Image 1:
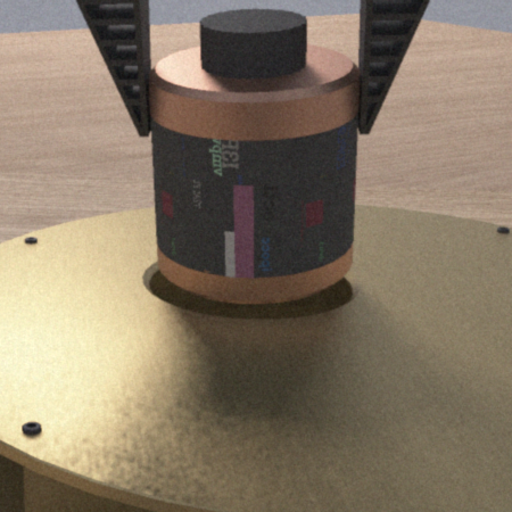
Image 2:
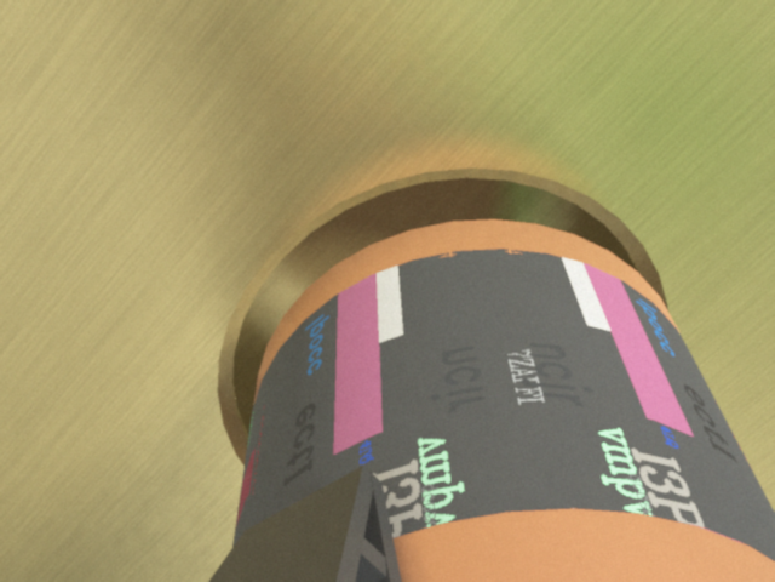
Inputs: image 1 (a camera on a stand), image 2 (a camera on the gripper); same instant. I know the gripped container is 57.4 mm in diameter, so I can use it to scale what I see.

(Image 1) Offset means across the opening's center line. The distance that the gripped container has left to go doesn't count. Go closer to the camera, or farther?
Closer.
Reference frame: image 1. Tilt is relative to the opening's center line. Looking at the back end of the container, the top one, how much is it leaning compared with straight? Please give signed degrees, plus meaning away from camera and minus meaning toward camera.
-6°
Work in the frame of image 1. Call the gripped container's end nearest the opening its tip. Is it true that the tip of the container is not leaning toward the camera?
Yes
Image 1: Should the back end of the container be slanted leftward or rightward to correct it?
It should be slanted rightward.
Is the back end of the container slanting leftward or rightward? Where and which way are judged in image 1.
It slants leftward.
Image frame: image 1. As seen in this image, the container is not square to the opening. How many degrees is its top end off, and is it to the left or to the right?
3 degrees, to the left
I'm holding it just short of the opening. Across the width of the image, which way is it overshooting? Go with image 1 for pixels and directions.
To the right.
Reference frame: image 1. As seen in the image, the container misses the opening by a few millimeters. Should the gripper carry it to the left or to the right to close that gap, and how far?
To the left, 0.9 mm
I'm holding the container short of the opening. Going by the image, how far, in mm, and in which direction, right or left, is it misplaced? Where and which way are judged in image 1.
0.9 mm, right
